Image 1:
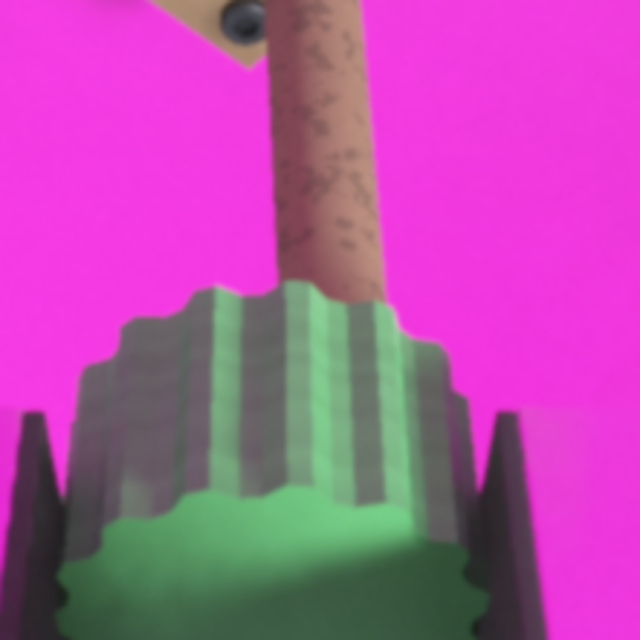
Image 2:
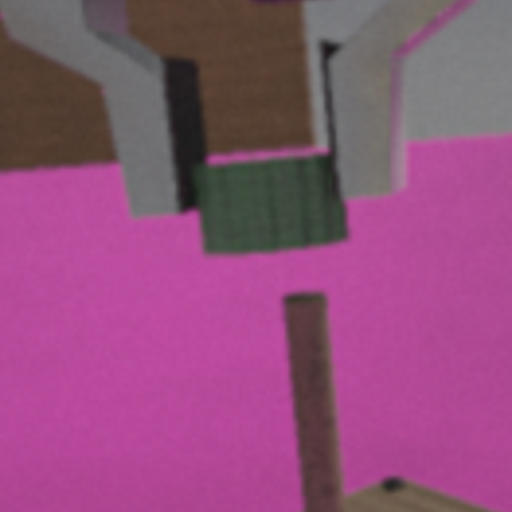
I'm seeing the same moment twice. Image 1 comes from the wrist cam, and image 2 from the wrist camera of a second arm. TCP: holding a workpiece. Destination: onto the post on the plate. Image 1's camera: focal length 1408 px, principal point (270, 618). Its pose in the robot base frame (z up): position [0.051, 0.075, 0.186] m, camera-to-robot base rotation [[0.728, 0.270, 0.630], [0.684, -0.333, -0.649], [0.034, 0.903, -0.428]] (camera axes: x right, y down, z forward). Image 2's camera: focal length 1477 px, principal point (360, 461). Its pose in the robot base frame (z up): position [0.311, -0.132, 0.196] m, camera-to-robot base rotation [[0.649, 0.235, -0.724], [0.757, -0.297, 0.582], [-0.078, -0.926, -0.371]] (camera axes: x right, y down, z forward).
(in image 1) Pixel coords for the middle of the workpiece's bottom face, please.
(270, 430)
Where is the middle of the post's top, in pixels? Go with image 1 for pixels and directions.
(336, 369)
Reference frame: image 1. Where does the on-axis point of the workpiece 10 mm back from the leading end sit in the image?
(270, 553)
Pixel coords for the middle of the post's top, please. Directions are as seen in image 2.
(304, 296)
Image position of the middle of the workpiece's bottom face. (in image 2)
(276, 246)
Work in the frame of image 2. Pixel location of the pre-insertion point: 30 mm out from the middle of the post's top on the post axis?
(287, 122)
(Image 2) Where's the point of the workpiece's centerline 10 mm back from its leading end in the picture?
(270, 189)
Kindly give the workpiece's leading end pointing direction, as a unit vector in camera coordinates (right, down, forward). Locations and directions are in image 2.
[0.09, 0.97, 0.22]
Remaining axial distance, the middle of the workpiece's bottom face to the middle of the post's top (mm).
7.9 mm
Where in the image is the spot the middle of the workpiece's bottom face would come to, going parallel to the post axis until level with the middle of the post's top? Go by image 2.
(280, 290)
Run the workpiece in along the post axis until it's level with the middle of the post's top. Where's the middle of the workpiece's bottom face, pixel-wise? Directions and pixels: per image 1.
(266, 331)
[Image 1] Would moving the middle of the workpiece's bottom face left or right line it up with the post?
Right
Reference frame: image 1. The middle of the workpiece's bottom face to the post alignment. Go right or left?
Right
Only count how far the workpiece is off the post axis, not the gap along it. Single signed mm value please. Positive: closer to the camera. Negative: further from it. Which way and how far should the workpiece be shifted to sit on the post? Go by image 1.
-4.8
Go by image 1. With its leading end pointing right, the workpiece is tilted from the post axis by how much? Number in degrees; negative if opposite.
1
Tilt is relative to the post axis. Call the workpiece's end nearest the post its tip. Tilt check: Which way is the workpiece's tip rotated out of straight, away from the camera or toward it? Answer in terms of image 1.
The tip is rotated 9° away from the camera.
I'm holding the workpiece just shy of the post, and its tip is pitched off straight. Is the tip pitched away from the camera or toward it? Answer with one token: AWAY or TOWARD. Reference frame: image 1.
AWAY
